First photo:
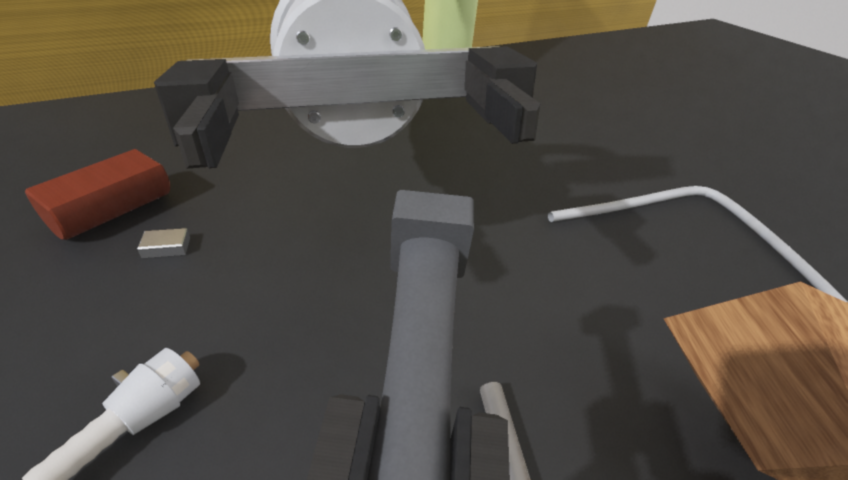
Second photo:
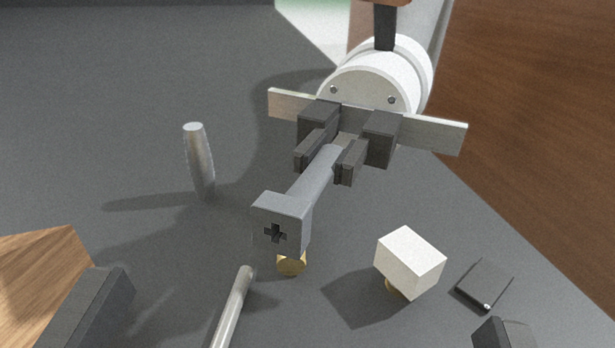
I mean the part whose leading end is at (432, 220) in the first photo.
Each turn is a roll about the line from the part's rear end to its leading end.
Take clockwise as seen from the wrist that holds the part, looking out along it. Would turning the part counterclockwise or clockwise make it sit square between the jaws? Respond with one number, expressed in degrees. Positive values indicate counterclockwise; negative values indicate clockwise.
+1
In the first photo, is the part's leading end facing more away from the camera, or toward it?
away
